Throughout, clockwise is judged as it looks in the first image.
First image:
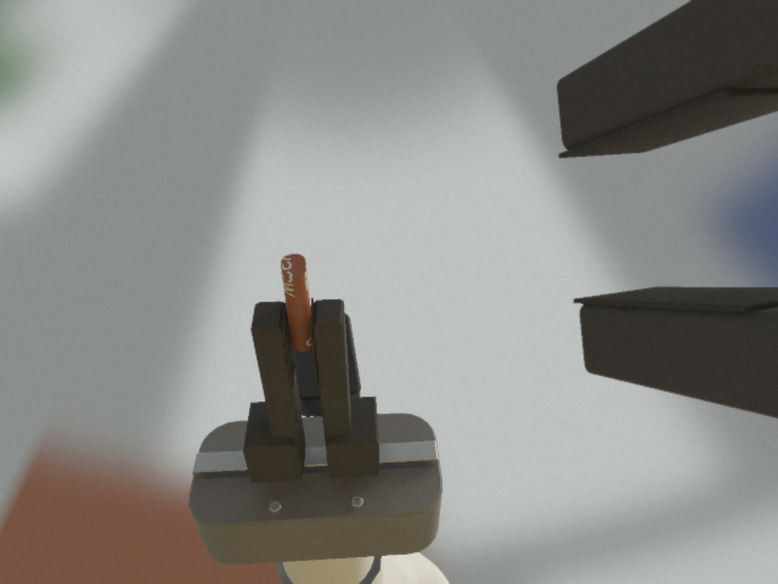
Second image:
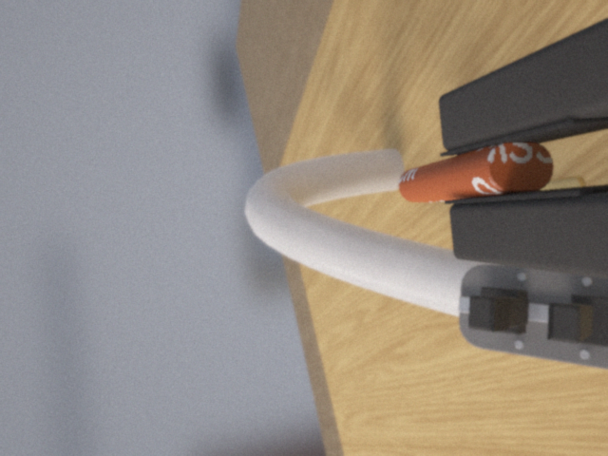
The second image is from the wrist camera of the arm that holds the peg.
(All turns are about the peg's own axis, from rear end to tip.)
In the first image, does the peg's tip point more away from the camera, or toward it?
toward

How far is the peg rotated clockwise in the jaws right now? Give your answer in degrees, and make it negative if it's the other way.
-5.4

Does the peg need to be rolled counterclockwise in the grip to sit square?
no
